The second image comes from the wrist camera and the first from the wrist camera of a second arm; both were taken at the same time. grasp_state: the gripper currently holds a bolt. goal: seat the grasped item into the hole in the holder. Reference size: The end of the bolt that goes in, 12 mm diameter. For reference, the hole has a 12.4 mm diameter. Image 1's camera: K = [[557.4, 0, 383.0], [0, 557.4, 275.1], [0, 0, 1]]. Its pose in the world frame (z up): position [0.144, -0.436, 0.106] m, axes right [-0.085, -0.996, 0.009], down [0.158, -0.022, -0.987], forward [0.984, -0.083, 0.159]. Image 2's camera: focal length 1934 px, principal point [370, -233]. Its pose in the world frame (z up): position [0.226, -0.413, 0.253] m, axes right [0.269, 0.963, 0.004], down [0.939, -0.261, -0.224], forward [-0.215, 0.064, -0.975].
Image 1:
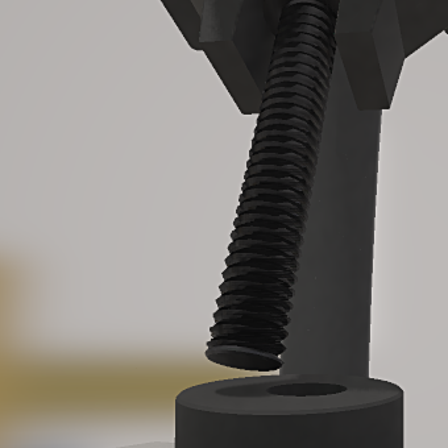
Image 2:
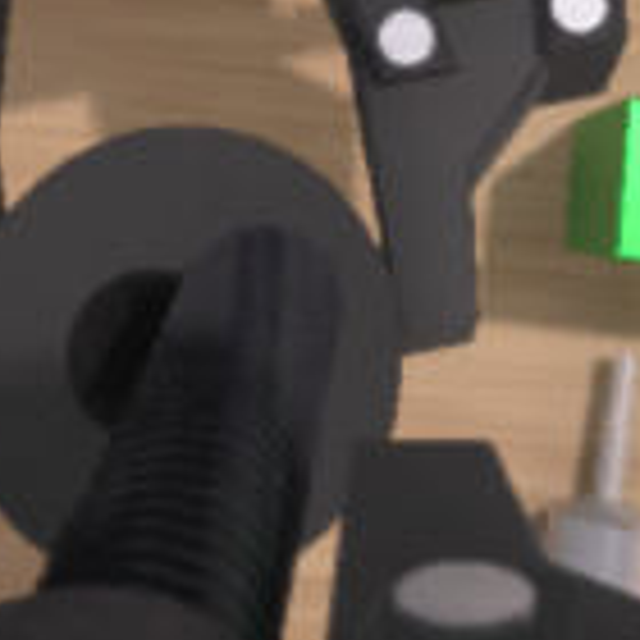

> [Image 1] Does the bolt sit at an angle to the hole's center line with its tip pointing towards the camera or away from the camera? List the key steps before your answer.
If it were straight, the bolt would be seen about 84° from end-on
It's seen about 102° from end-on
Its back end leans 102 - 84 = 18° away from the camera, so its tip points towards the camera
=> towards
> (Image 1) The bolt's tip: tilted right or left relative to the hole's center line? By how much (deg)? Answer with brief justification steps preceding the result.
Tip at [243, 362]
50 mm back along its center line: [295, 96]
If it were straight, that would be at [246, 36]
The difference has a component of 48.2 px right
At about 6.04 px/mm, that's 48.2 / 6.04 = 8.0 mm
Its back end leans asin(8.0 / 50) = 9° that way, so its tip points left
=> 9 deg left
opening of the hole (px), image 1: [306, 389]
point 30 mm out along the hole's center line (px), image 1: [307, 194]
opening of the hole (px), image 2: [148, 353]
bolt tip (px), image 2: [263, 301]
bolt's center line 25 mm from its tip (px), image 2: [224, 421]
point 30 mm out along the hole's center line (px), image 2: [90, 326]
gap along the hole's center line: 4.2 mm
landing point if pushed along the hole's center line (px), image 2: [267, 305]
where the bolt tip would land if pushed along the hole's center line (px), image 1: [243, 391]
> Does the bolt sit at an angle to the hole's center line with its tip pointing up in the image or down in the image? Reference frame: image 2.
up
